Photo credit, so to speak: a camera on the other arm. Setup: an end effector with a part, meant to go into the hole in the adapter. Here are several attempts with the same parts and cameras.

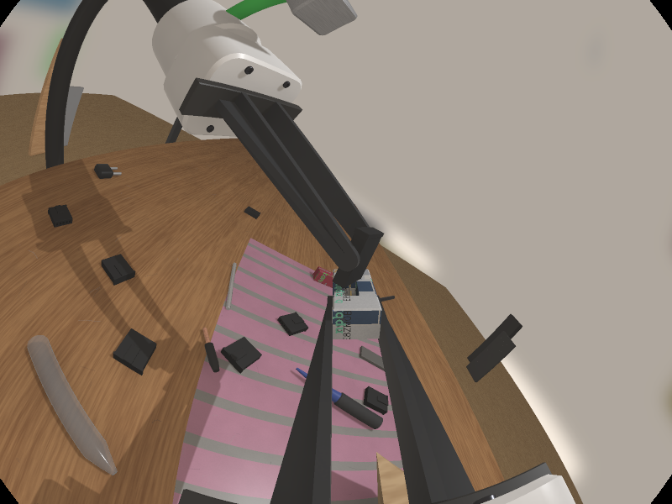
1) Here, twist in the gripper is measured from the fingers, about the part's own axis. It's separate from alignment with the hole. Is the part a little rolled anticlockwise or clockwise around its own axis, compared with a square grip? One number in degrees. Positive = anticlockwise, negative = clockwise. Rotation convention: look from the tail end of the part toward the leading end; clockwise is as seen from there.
-5
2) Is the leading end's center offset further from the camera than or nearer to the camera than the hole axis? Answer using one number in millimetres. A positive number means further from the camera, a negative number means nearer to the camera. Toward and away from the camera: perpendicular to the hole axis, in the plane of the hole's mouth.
-1.5
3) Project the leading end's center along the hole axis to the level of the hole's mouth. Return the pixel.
[347, 285]
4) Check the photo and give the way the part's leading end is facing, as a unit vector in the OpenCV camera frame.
[-0.39, 0.87, 0.29]
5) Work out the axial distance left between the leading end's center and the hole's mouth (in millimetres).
3.3 mm

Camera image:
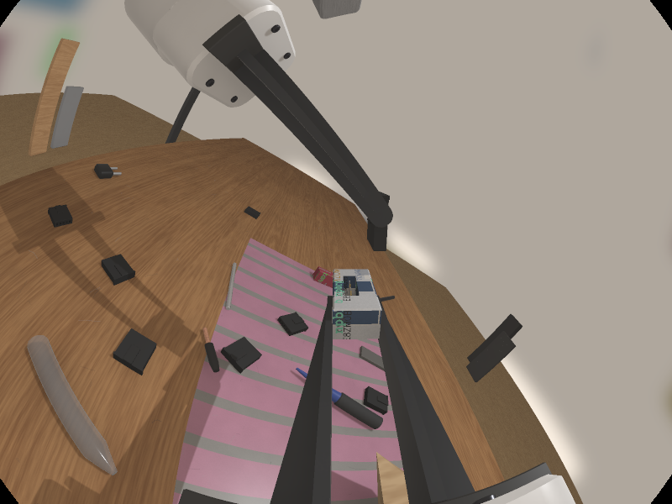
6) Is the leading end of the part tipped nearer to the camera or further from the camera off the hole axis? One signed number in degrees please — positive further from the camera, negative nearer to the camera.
1
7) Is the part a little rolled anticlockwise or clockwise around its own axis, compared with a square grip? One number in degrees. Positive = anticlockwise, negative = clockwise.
1
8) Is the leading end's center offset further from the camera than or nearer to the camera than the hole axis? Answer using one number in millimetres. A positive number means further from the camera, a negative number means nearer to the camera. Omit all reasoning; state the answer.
14.8
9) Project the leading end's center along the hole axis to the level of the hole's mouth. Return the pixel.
[374, 275]
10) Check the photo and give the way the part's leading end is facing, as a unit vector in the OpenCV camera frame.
[0.00, 0.95, 0.31]
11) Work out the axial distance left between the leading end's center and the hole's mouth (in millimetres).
18.3 mm

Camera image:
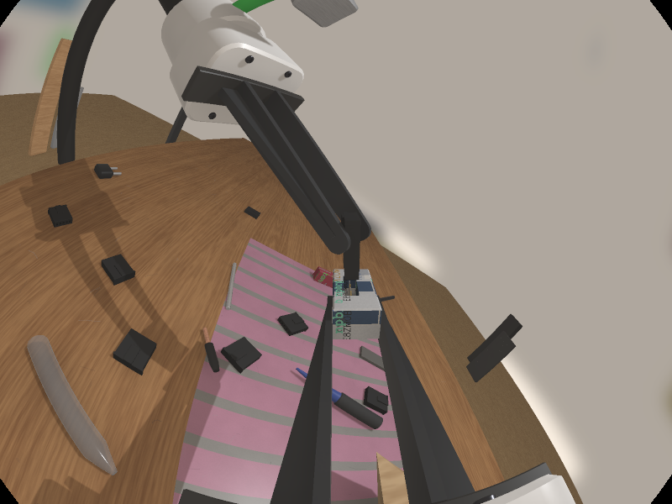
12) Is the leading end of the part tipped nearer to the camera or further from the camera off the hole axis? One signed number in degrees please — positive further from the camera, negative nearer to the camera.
0
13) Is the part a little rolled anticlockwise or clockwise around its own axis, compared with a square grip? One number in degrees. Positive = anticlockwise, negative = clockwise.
29
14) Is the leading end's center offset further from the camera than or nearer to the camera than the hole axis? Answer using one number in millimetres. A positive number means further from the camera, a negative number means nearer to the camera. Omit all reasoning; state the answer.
-0.1
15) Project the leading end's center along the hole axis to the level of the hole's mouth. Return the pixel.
[350, 284]
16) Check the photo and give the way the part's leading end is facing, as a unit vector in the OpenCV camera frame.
[0.00, 0.95, 0.31]
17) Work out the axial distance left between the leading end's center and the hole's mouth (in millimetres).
8.1 mm

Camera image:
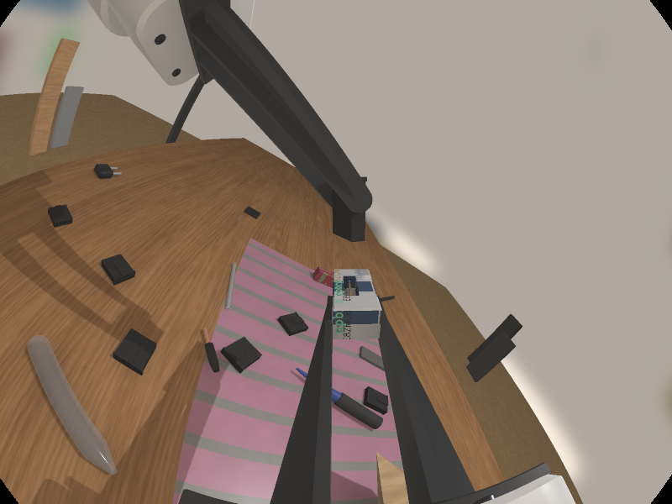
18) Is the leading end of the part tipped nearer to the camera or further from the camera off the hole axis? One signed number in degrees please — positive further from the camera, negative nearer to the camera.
-3
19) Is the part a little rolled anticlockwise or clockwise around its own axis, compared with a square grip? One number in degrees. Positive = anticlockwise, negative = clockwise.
0
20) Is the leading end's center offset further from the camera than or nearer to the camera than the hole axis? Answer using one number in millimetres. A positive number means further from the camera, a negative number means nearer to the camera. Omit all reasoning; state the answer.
-1.8
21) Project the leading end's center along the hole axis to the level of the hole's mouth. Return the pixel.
[346, 286]
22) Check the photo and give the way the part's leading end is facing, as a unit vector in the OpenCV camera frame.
[0.00, 0.97, 0.25]
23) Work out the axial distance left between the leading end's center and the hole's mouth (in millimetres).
26.4 mm

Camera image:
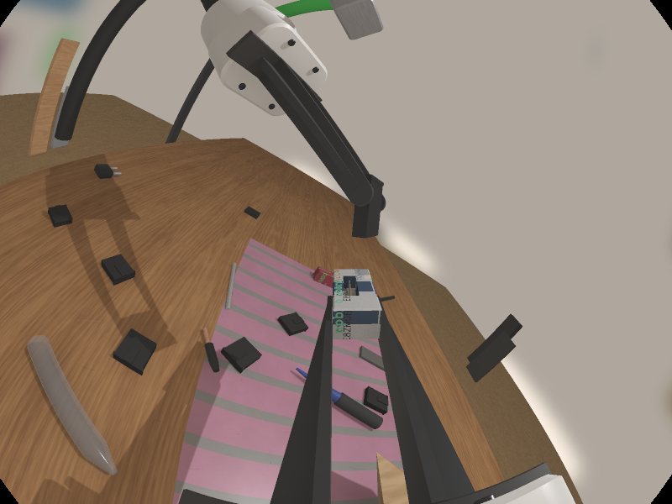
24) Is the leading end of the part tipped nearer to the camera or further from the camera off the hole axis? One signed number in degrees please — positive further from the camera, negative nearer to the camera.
-9
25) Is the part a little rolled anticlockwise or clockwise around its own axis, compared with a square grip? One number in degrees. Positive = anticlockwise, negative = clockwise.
0
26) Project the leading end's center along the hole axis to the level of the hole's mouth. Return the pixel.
[363, 284]
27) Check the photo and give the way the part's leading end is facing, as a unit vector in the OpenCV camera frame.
[-0.09, 0.98, 0.16]
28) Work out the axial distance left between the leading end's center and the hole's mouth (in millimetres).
26.5 mm

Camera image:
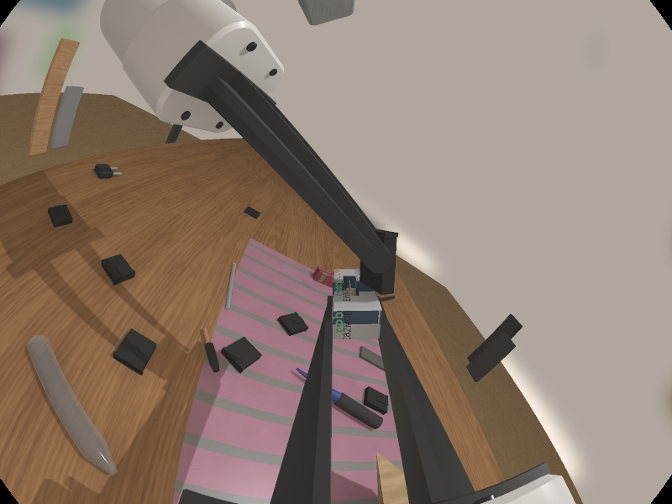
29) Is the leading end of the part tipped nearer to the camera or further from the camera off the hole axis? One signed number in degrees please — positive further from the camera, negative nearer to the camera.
-8
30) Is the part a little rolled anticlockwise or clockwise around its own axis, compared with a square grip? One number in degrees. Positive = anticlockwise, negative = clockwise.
22
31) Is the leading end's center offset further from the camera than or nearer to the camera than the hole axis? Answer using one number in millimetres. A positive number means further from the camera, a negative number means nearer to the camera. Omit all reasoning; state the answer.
-5.6
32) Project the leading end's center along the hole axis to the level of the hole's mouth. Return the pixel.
[375, 290]
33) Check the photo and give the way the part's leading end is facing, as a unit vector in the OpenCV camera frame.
[-0.01, 0.99, 0.17]
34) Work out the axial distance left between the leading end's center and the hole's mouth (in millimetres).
1.8 mm
